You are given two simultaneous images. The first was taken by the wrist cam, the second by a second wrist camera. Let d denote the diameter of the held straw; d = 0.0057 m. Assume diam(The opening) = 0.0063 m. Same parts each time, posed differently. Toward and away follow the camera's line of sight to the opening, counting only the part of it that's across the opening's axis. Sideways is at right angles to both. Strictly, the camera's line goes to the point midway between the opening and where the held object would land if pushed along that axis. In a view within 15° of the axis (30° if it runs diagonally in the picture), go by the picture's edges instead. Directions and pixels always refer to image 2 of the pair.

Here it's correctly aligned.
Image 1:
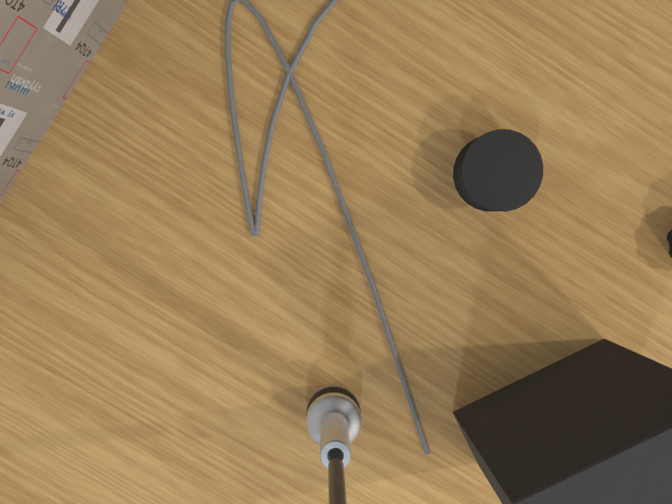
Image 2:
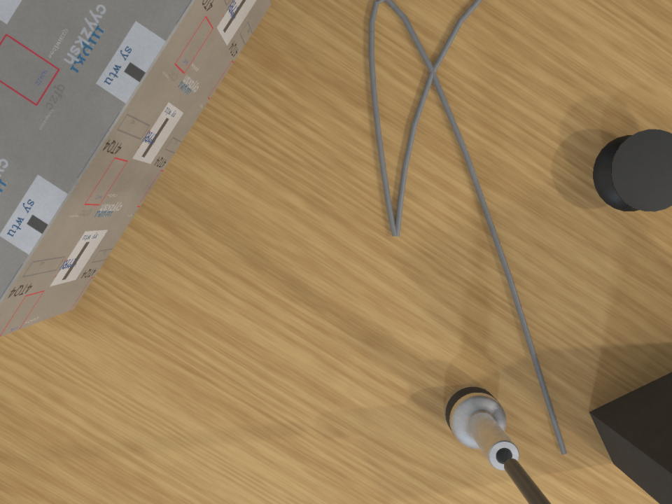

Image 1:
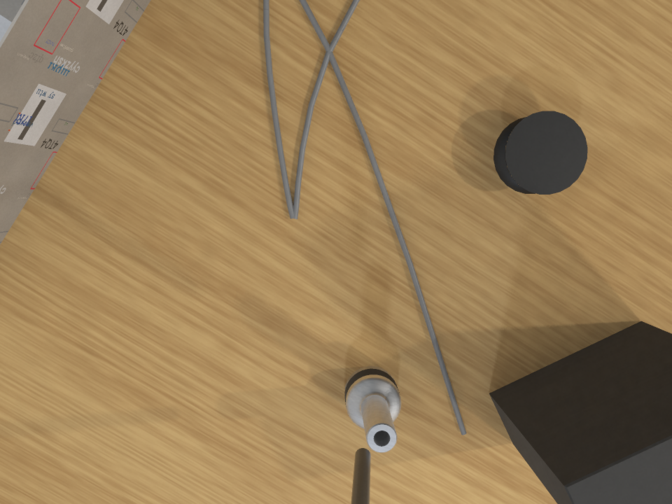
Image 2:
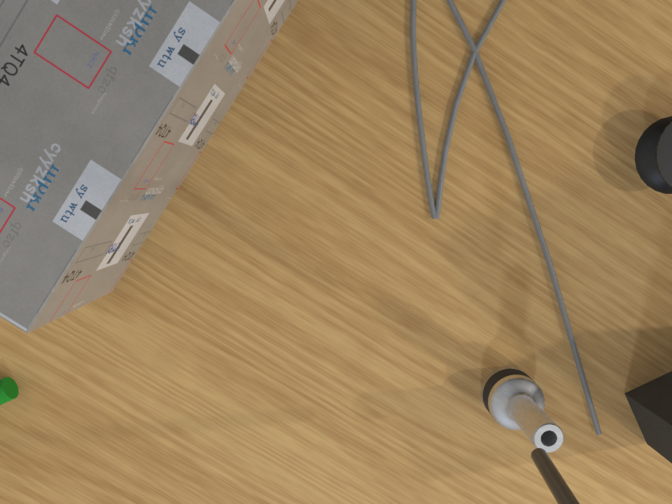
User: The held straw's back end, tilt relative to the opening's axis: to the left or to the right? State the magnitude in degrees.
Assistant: 4° left
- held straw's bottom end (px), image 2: (539, 455)
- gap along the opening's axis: 11.5 mm

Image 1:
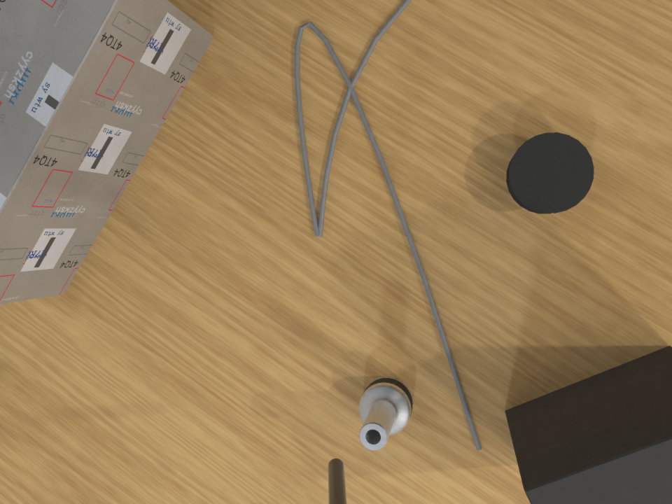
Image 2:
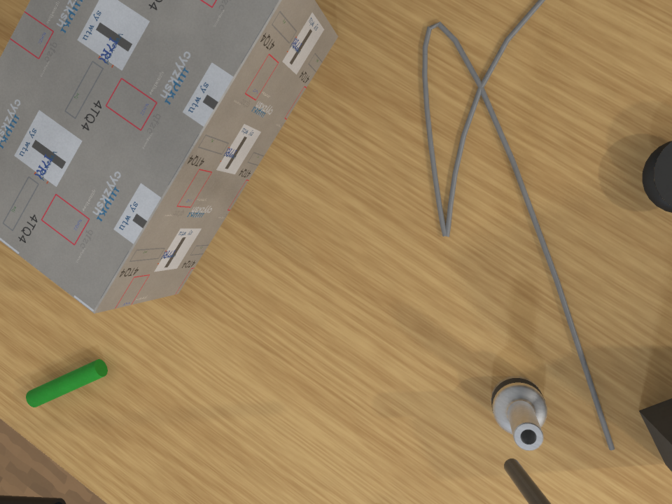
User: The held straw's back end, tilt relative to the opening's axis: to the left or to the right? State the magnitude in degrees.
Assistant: 12° right
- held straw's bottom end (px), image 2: (511, 466)
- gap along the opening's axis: 30.2 mm

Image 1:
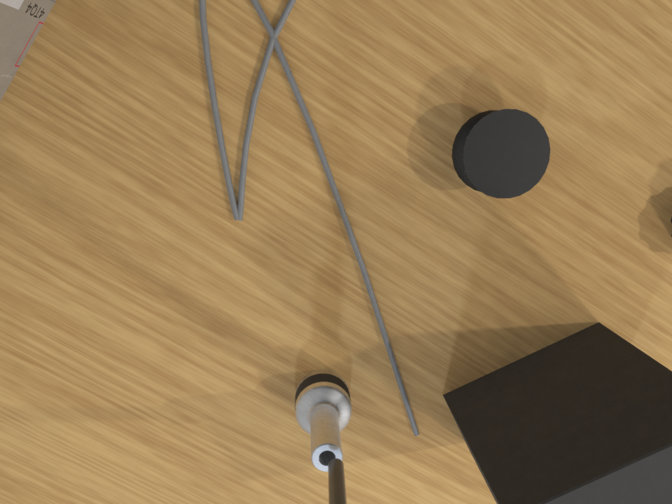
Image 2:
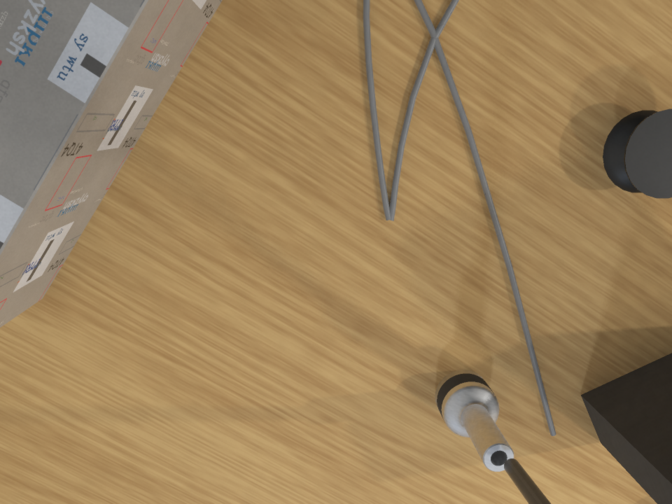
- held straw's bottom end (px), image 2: (511, 466)
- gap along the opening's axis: 5.2 mm
